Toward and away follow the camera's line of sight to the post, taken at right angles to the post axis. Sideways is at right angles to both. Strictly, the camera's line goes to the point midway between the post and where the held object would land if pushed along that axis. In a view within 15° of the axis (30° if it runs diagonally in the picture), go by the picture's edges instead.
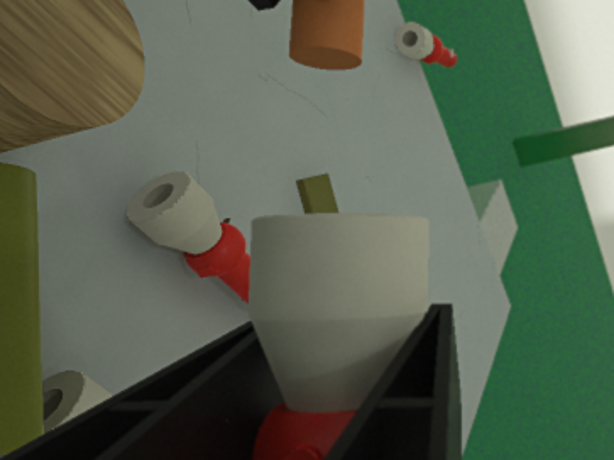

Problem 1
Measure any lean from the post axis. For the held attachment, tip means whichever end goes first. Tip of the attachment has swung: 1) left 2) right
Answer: 1
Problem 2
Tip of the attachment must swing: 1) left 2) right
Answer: 2
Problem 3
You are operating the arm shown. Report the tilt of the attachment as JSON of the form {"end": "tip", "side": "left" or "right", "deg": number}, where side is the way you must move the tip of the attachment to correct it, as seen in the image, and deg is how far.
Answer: {"end": "tip", "side": "right", "deg": 2}
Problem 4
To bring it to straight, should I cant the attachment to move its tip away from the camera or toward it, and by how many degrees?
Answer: Tip away from the camera, 3°
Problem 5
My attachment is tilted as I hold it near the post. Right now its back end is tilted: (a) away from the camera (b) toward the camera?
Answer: a
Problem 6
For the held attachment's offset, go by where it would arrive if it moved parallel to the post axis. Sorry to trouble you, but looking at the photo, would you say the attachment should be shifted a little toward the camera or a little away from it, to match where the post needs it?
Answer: away
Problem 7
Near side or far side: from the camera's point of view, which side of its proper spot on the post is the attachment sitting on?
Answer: Near side
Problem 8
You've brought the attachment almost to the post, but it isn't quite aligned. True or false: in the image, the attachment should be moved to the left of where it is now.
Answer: True
